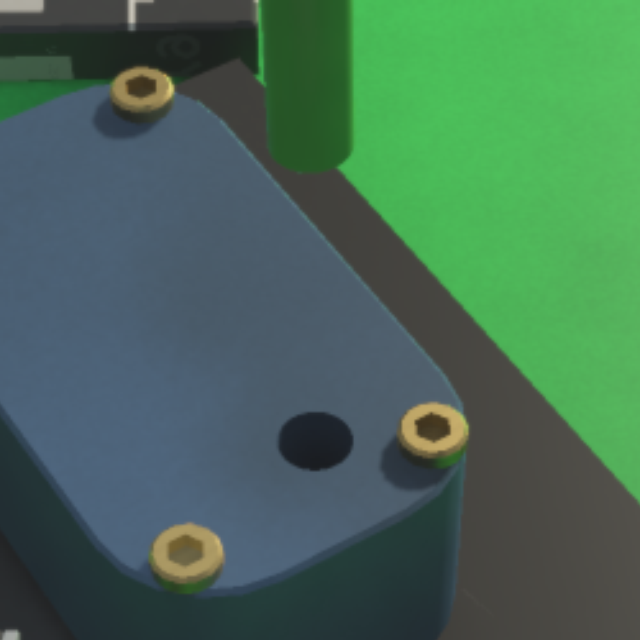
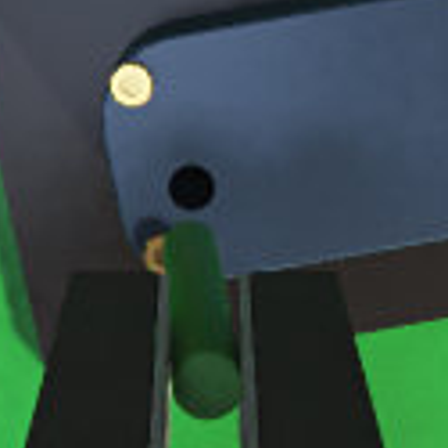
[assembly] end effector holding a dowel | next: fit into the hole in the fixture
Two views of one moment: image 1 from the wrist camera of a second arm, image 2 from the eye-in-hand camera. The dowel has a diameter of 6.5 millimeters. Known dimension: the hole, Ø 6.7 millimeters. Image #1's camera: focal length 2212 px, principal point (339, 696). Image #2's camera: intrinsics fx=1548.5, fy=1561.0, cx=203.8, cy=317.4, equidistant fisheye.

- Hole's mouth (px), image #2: (191, 187)
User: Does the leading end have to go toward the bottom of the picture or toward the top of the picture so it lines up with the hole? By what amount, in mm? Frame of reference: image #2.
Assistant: 0.0 mm
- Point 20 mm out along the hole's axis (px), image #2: (190, 219)
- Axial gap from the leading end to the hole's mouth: 34.1 mm
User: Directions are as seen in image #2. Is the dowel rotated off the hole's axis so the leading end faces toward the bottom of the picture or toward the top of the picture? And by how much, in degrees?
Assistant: 0 deg
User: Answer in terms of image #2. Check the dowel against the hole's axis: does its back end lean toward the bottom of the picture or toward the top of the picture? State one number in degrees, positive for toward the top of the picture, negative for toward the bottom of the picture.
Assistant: 0
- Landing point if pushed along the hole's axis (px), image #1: (315, 440)
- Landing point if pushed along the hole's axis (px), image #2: (191, 188)
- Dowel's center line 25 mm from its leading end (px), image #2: (196, 302)
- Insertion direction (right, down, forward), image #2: [0.00, -0.28, 0.96]
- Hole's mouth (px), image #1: (315, 440)
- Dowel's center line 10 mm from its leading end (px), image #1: (307, 36)
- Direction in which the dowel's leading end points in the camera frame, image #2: [-0.04, -0.28, 0.96]
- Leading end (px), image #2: (189, 245)
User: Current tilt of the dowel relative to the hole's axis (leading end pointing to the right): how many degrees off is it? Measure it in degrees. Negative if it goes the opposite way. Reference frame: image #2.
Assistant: -2
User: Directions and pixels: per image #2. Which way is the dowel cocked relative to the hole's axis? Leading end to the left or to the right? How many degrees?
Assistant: 2 deg left
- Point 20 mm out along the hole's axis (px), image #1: (312, 279)
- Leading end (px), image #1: (311, 146)
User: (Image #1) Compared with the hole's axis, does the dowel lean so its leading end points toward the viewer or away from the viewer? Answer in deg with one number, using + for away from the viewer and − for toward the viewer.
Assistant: -2
